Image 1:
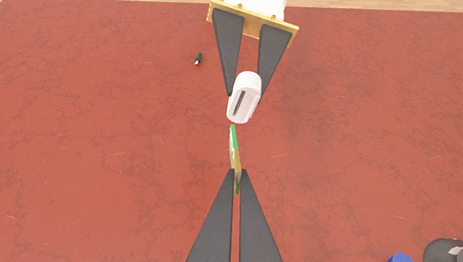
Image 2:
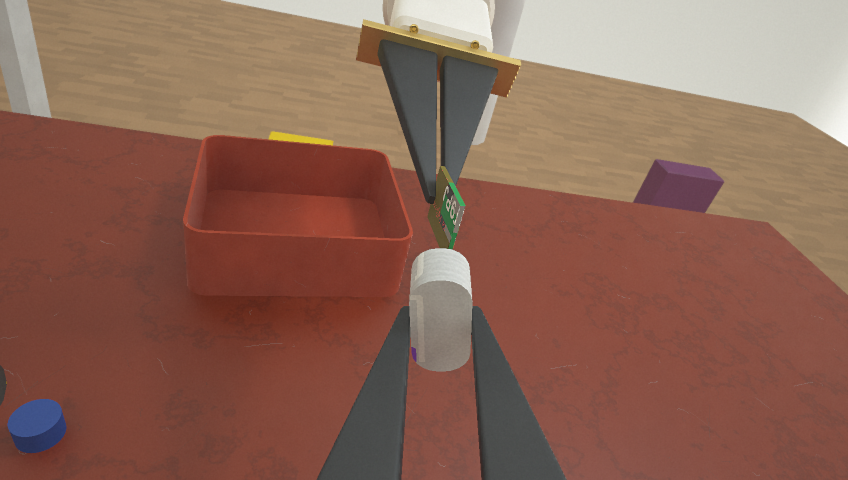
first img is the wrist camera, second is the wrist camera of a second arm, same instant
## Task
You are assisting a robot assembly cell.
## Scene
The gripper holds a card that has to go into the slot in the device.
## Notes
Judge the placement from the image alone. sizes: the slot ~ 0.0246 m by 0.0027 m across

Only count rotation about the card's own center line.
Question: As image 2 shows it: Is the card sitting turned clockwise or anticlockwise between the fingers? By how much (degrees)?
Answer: Anticlockwise, 2°
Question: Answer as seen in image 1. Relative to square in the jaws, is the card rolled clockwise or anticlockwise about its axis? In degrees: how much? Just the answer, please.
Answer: Clockwise, 2°
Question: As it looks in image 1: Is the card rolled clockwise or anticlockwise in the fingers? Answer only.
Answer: Clockwise
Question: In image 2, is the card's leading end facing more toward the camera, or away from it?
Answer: Toward
